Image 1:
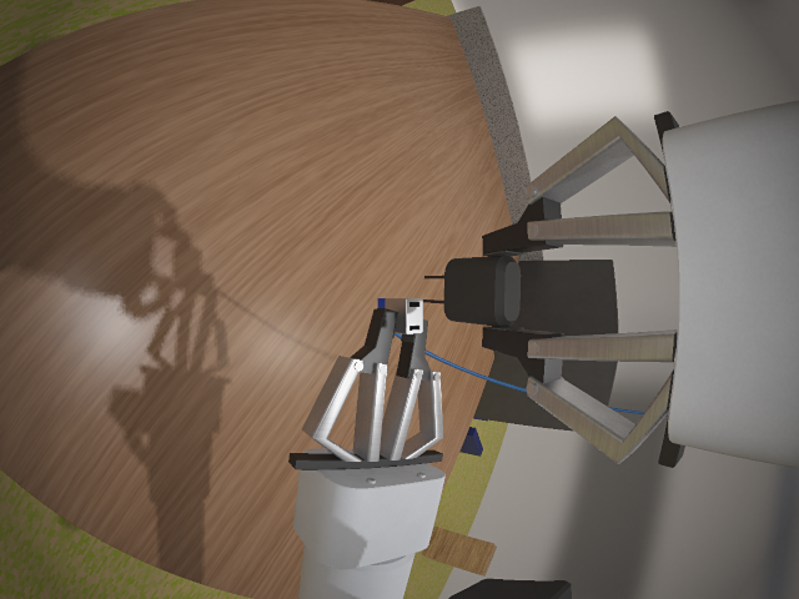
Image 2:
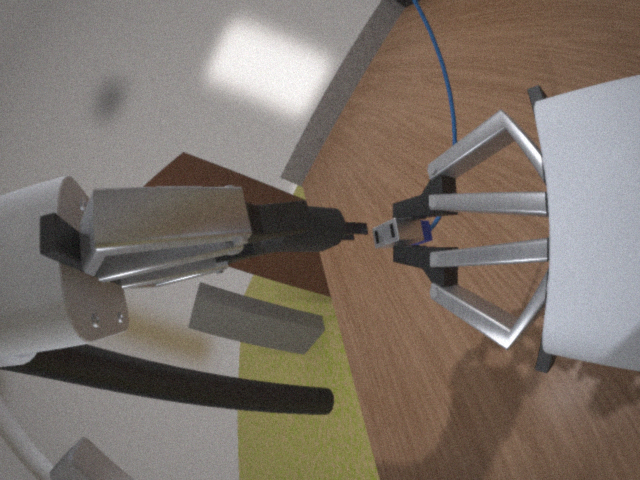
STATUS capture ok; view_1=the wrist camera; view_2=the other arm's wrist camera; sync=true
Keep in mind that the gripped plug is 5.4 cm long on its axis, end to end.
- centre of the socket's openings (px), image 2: (384, 233)
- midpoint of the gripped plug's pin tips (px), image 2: (360, 232)
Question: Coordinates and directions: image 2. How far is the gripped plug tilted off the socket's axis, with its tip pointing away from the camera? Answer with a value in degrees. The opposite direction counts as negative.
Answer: 2
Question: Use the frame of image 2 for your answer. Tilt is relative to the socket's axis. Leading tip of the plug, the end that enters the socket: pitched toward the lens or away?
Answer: Away
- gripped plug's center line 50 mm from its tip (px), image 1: (505, 291)
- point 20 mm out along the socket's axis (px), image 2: (353, 233)
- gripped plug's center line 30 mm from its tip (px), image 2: (313, 230)
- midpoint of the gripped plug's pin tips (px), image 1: (427, 289)
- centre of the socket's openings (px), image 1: (414, 316)
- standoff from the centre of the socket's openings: 4.6 mm
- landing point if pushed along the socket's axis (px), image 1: (422, 289)
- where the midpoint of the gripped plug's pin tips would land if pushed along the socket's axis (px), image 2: (366, 232)
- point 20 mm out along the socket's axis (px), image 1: (441, 317)
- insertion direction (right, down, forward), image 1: [-0.61, 0.00, 0.79]
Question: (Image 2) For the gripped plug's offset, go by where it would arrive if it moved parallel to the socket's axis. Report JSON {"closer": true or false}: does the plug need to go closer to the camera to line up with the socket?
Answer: {"closer": true}
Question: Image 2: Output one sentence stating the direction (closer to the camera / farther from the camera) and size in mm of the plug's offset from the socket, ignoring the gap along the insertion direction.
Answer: The plug is 15.4 mm farther from the camera.
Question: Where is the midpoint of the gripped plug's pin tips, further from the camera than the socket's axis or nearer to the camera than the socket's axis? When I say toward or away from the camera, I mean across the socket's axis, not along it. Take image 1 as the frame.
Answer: further
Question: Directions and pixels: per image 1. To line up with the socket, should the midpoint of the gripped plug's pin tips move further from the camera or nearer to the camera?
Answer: nearer
